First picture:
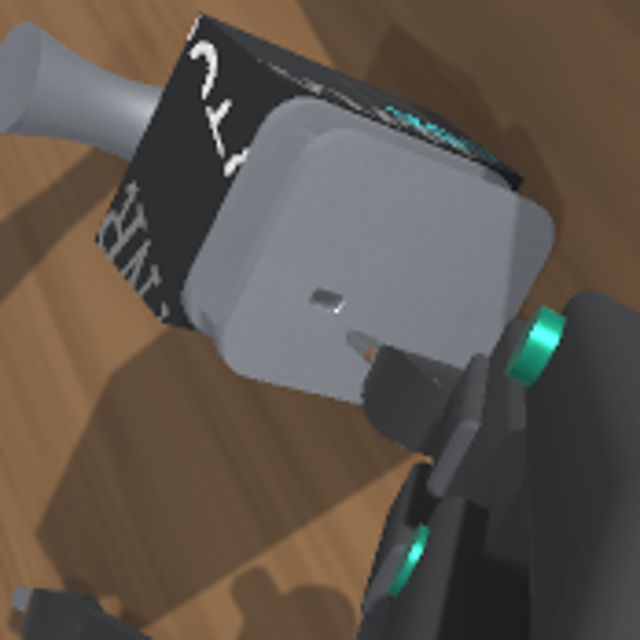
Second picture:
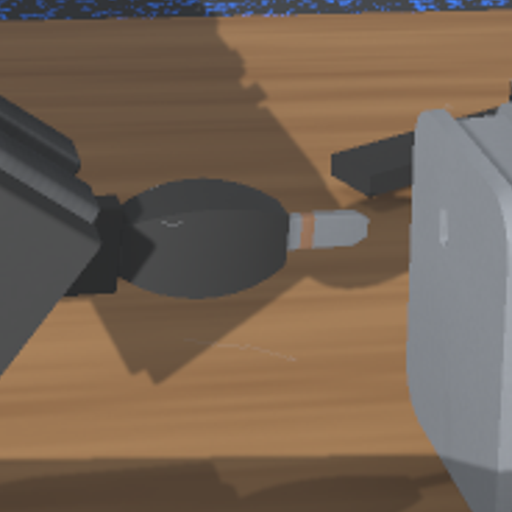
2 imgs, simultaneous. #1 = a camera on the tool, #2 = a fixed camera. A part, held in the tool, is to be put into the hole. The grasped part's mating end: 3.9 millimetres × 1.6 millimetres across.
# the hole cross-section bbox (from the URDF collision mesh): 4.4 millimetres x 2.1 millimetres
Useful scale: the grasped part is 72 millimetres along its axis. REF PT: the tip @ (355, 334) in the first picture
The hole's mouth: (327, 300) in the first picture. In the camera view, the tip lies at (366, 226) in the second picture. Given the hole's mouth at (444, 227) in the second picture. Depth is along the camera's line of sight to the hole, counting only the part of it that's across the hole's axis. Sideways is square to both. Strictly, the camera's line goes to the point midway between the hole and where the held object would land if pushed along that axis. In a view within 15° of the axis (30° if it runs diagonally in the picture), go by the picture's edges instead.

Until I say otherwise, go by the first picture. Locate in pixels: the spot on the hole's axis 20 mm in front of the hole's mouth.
(407, 382)
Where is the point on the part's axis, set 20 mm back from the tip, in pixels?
(435, 409)
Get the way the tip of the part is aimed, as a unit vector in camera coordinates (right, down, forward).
[-0.52, -0.41, 0.75]
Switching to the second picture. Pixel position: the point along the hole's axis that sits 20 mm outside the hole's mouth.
(272, 247)
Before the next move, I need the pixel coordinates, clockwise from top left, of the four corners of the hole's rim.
(442, 205), (448, 213), (446, 248), (440, 240)
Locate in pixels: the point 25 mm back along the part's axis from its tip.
(146, 241)
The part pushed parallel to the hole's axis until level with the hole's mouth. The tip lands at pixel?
(445, 217)
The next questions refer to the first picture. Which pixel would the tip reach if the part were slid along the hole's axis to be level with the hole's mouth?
(319, 298)
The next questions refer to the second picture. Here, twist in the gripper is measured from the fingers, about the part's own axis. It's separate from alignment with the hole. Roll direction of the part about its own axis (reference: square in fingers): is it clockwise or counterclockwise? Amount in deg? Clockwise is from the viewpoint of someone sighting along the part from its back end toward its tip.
Hard to tell from this view: somewhere between 7 degrees clockwise and 24 degrees counterclockwise. A closer look or another angle would help.
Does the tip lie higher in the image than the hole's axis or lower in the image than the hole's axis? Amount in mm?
Higher, 1.1 mm
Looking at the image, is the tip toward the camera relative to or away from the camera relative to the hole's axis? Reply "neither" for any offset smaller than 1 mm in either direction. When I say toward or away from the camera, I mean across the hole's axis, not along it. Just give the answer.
neither
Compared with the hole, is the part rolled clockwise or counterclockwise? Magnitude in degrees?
Hard to tell from this view: probably between 25 degrees clockwise and 6 degrees counterclockwise. I'd look again from closer, or from another side.
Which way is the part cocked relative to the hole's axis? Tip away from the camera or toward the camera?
Away
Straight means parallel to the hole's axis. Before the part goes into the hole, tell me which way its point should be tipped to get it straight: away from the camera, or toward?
Toward
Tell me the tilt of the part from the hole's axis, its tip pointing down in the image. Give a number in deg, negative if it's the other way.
+2
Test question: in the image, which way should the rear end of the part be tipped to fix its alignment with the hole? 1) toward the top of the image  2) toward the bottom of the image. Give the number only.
2
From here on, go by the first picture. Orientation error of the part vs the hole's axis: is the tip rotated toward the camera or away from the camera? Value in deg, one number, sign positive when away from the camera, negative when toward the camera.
+6
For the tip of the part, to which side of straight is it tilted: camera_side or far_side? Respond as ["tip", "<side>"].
["tip", "far_side"]
